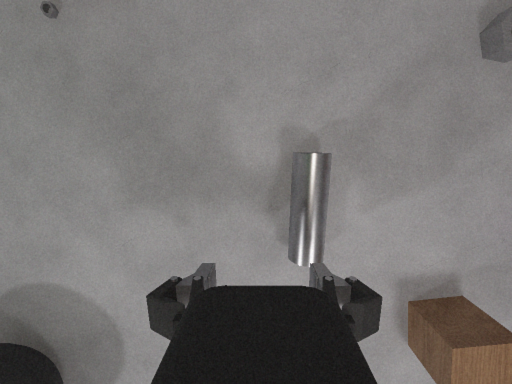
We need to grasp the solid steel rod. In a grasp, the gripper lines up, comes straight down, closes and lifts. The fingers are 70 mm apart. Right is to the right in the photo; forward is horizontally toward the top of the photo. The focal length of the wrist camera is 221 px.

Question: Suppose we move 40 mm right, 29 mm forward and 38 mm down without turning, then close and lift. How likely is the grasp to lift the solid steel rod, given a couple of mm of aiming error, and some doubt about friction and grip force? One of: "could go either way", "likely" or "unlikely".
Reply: likely

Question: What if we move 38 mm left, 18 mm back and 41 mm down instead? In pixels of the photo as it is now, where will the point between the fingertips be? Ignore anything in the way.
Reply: (222, 267)

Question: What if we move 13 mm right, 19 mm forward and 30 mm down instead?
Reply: (278, 235)

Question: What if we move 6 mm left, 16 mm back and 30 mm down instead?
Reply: (255, 272)

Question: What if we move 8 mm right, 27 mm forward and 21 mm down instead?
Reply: (272, 230)

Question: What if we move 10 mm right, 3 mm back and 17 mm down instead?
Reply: (274, 266)

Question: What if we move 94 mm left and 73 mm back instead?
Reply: (148, 353)

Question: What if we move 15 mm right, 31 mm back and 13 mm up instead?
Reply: (283, 325)
